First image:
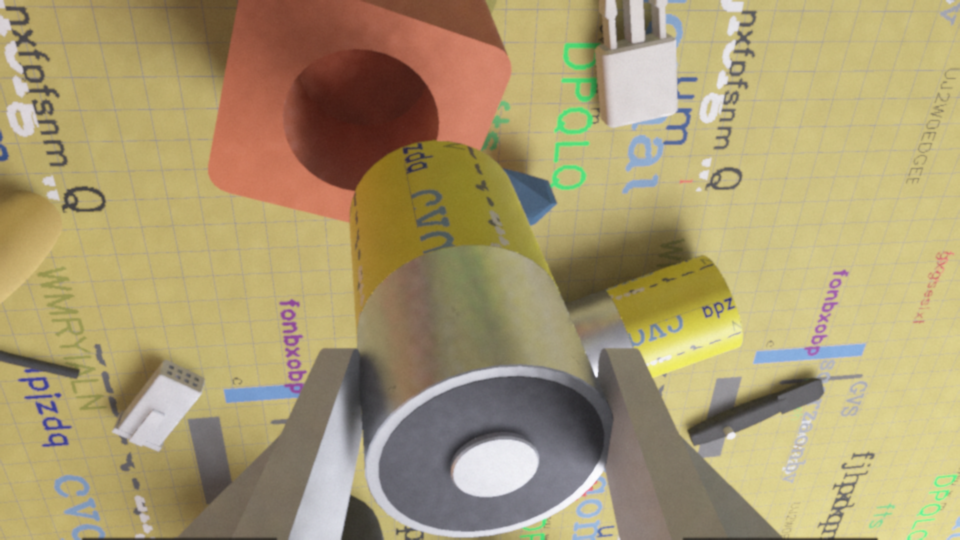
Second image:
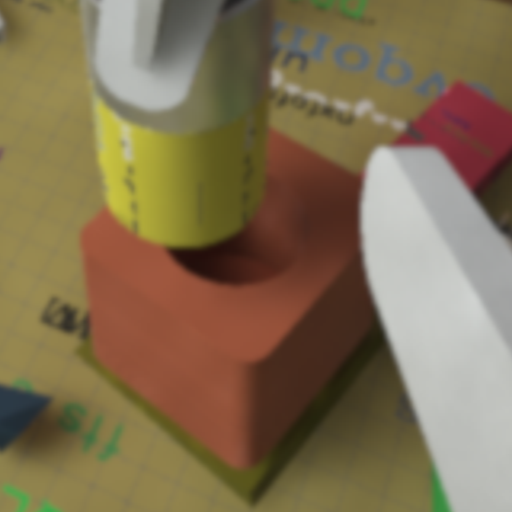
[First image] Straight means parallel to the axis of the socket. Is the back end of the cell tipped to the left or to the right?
right

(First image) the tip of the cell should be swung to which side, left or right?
right

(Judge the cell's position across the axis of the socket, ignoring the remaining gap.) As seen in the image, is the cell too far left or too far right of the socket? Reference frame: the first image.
Too far right

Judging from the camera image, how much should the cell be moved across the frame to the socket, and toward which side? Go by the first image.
14 mm toward the left

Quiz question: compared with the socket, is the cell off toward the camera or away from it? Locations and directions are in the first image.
Away from it
